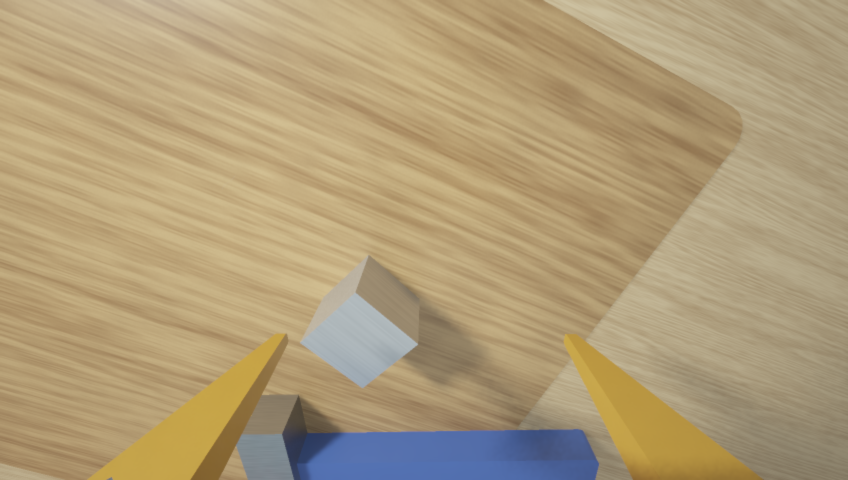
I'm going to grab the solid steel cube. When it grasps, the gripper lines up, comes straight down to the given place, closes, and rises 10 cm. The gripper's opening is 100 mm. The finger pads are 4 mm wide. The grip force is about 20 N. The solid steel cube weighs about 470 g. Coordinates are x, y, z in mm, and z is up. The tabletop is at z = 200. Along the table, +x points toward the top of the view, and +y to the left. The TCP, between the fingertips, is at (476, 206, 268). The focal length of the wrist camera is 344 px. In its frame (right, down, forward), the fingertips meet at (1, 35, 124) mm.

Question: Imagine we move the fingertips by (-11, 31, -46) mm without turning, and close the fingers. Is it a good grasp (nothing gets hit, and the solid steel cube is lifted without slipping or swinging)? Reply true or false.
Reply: false

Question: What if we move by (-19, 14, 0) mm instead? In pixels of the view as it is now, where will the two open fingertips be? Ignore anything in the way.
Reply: (258, 376) and (518, 377)

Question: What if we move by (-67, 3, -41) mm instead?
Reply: (328, 389) and (512, 389)
